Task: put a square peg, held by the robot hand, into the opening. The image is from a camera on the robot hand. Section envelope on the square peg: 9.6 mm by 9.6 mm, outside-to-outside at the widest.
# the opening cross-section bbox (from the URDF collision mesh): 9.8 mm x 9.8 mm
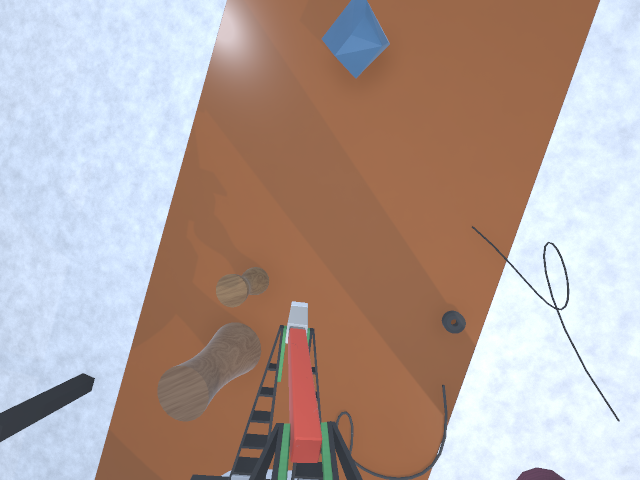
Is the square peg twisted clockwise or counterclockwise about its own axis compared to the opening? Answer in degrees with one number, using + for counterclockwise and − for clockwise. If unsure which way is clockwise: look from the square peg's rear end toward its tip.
-2

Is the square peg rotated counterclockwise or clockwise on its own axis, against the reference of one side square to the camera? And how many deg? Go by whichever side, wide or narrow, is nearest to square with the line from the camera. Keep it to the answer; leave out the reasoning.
14° clockwise

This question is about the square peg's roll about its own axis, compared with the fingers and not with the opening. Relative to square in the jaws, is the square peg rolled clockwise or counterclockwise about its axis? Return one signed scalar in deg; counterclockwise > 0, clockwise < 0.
-9

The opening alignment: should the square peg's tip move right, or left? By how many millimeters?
0.2 mm left

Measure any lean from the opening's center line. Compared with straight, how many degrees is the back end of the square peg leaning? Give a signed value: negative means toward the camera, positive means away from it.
+6°

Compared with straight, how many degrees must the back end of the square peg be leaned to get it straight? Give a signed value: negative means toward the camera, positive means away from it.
-6°

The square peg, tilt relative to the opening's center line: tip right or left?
Left

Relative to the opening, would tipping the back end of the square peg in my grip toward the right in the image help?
No

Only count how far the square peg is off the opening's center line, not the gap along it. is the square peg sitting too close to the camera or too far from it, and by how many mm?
too close to the camera, 1.5 mm

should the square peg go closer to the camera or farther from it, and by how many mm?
farther from the camera, 1.5 mm

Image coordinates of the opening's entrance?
[296, 334]

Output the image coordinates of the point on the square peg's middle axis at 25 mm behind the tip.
[298, 359]

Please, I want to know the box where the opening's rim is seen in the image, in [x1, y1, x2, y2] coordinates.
[287, 325, 305, 343]

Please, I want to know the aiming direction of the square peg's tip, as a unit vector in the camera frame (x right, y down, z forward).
[-0.14, -0.16, 0.98]

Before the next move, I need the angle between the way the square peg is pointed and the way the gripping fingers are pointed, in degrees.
8

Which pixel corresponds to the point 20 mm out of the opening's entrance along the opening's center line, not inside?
[295, 348]

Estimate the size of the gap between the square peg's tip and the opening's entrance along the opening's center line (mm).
6.1

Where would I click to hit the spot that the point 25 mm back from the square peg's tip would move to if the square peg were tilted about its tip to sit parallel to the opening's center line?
[295, 354]

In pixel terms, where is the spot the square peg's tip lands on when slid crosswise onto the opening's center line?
[296, 338]

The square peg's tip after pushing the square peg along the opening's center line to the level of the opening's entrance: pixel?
[297, 332]
